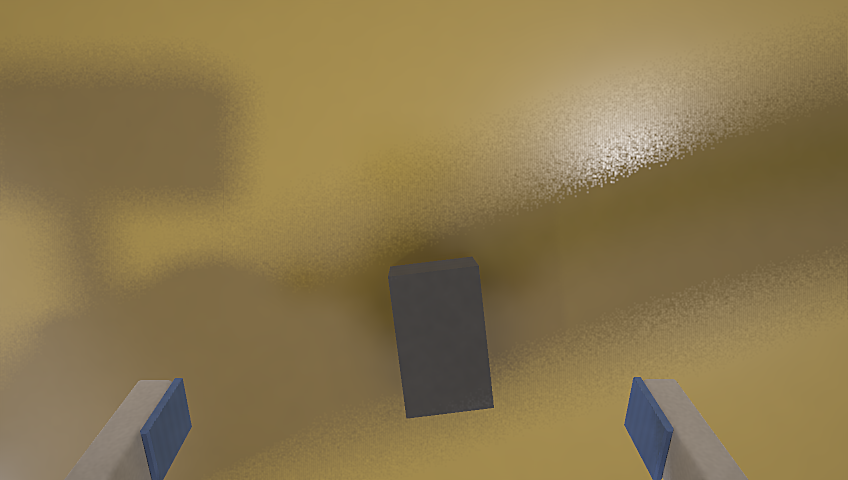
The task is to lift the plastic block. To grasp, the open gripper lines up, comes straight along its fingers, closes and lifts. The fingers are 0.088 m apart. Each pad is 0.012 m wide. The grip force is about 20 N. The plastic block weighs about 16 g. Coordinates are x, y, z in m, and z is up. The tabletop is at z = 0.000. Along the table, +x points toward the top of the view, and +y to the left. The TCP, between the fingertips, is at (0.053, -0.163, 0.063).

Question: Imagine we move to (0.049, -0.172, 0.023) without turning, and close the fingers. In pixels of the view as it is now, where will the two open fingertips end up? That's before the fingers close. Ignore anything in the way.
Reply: (283, 353) and (602, 353)

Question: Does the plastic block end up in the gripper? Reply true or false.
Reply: false

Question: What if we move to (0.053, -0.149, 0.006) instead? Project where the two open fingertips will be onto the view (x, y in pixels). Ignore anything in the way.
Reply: (218, 322) and (508, 322)

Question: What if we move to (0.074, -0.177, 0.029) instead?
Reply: (292, 268) and (631, 269)
